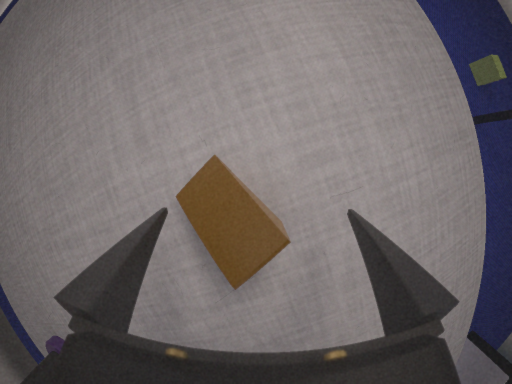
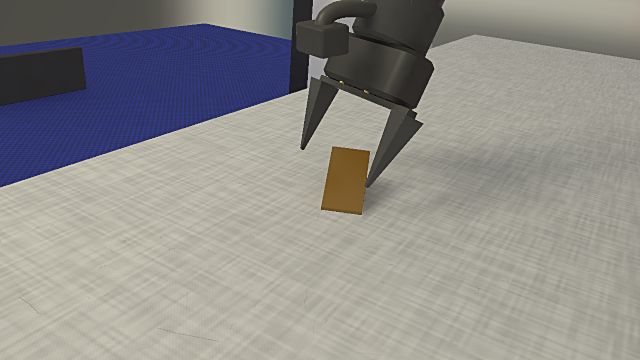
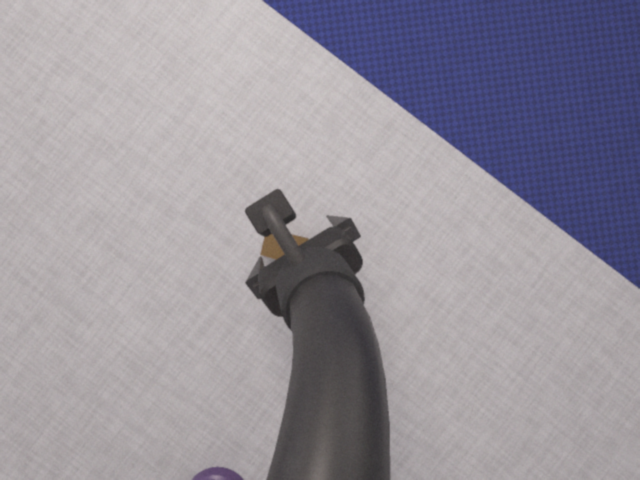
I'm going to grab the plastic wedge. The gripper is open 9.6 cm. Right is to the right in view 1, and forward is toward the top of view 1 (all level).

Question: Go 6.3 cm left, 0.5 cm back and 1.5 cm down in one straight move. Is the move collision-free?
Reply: No.
